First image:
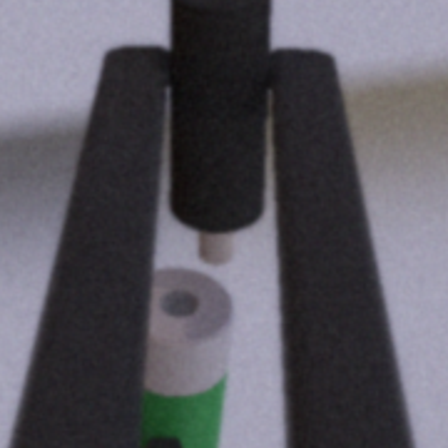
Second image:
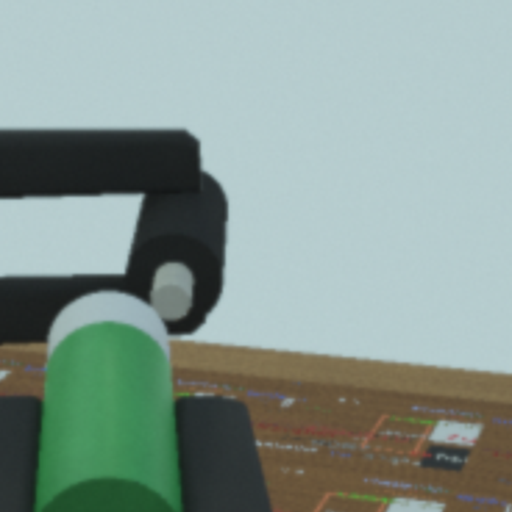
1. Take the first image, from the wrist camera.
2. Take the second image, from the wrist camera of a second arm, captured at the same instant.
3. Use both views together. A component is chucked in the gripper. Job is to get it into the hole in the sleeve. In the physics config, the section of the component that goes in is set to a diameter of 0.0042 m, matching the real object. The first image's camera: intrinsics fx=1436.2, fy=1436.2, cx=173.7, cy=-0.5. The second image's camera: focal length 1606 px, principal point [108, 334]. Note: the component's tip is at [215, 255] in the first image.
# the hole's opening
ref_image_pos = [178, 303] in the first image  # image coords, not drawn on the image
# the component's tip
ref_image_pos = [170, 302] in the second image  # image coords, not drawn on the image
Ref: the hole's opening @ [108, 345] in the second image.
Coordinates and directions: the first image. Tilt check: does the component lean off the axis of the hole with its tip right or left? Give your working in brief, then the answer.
Tip at [215, 255]
30 mm back along its center line: [220, 16]
If it were straight, that would be at [240, 29]
The difference has a component of 20.7 px left
At about 9.71 px/mm, that's 20.7 / 9.71 = 2.1 mm
Its back end leans asin(2.1 / 30) = 4° that way, so its tip points right
Answer: right

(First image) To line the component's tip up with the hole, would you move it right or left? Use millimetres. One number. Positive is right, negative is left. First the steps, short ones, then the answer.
Tip at [215, 255], hole at [178, 303]
Gap along the axis ≈ 1.5 mm
Pushed straight in, it lands at [214, 265]
Its miss has a component of 32.6 px right
Scale that way ≈ 8.98 px/mm
Offset = 32.6 / 8.98 = 3.6 mm
Answer: -3.6

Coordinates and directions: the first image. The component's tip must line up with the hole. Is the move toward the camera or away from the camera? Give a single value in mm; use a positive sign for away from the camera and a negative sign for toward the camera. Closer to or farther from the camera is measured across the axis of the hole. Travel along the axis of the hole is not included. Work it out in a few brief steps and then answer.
The first image: tip at [215, 255], hole at [178, 303]
The second image: tip at [170, 302], hole at [108, 345]
Let g be the gap along the axis, d the offset away from the first image's camera, and s the offset to the right in the first image
s ≈ 3.6 mm
In the first image it looks 5.6 mm out along the axis: 0.74 g + 0.67 d - 0.01 s = 5.6
In the second image it looks 6.4 mm across the axis (right is positive): 0.99 d - 0.1 s = 6.4
Solving: g = 1.4 mm, d = 6.8 mm
Answer: -6.8

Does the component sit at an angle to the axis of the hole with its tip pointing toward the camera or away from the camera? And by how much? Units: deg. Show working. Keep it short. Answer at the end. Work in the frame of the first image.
If it were straight, the component would be seen about 50° from end-on
It's seen about 54° from end-on
Its back end leans 54 - 50 = 4° away from the camera, so its tip points toward the camera
Answer: 4° toward
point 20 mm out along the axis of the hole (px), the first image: [191, 155]
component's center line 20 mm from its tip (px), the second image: [179, 242]
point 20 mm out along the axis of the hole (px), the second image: [108, 271]
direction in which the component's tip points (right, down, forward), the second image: [-0.09, 0.37, -0.93]
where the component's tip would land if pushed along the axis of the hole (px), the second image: [171, 307]
